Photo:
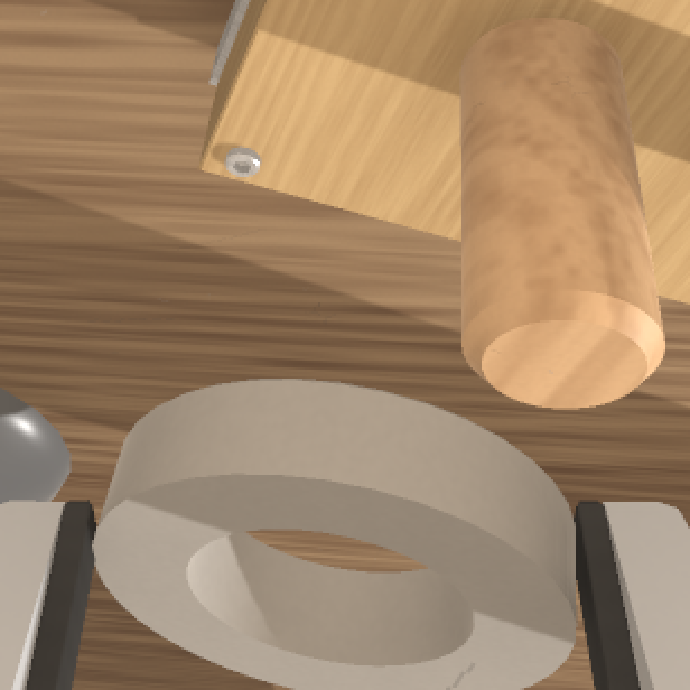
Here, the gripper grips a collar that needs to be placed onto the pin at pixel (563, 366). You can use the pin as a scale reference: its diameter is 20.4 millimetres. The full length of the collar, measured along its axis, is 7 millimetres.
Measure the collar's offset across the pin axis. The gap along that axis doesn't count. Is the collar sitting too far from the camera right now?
No

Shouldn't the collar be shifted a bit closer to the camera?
No

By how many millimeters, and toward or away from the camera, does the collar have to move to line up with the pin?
11 mm away from the camera.

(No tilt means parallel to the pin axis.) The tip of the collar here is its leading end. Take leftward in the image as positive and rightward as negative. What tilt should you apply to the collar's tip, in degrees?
4°

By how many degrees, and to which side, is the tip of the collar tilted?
4° to the right

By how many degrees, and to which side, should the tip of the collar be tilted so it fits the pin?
4° to the left

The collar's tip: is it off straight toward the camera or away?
Away, by 2°.

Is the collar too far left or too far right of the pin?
left

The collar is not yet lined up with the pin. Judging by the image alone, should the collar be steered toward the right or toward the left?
Toward the right

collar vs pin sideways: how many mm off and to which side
20 mm, left
